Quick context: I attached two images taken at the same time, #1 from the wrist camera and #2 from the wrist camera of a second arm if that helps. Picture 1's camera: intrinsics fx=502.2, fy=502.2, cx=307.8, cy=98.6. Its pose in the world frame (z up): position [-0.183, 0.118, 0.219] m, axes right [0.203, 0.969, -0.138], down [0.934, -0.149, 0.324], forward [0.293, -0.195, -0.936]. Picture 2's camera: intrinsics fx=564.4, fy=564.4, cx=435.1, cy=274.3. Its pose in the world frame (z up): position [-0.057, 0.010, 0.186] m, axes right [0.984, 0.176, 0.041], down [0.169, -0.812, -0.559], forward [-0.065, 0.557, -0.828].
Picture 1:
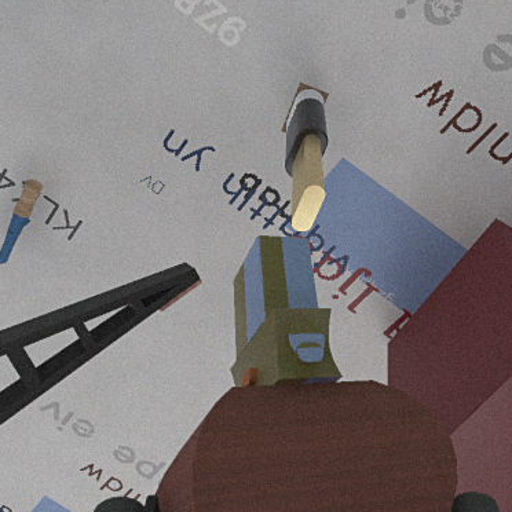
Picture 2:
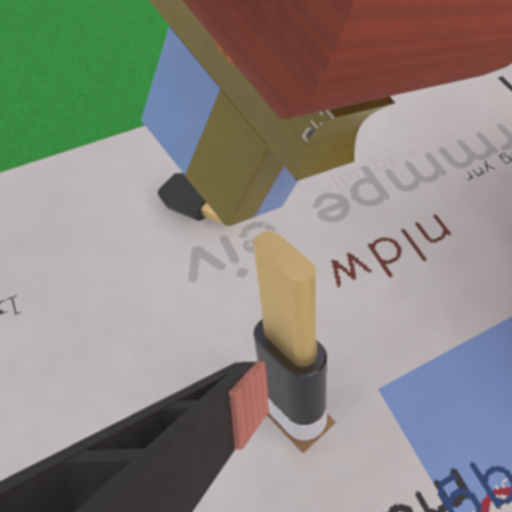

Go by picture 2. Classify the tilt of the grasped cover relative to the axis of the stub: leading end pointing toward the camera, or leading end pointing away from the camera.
away

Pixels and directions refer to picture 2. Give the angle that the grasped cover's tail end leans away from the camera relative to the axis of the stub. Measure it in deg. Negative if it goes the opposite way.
-9.5

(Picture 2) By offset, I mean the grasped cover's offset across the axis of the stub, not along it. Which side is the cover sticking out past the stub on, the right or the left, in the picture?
left

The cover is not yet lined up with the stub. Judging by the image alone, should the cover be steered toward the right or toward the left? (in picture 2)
Toward the right

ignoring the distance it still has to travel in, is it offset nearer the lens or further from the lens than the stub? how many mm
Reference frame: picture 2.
nearer the lens, 4.9 mm

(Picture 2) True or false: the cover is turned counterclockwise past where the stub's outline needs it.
True

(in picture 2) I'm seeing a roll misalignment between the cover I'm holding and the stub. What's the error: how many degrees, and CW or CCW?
2.3° CCW
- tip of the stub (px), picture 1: (308, 208)
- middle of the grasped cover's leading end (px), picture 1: (269, 260)
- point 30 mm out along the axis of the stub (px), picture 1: (310, 273)
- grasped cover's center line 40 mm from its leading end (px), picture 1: (284, 438)
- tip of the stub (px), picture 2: (283, 255)
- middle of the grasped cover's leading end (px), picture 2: (214, 164)
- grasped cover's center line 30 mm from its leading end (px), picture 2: (274, 32)
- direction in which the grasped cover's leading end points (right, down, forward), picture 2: [-0.55, 0.52, 0.65]
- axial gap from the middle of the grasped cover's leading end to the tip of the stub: 31.6 mm
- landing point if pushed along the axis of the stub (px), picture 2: (234, 276)
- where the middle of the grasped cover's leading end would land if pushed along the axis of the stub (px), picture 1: (274, 193)

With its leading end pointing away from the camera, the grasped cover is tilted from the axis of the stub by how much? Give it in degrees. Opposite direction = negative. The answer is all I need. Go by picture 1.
-23.6

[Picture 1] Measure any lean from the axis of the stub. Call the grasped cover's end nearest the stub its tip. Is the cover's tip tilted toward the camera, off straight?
Yes.

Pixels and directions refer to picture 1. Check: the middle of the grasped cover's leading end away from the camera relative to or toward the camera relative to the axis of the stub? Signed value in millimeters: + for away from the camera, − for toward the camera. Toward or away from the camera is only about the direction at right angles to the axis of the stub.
-5.7

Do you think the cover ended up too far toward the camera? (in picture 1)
Yes
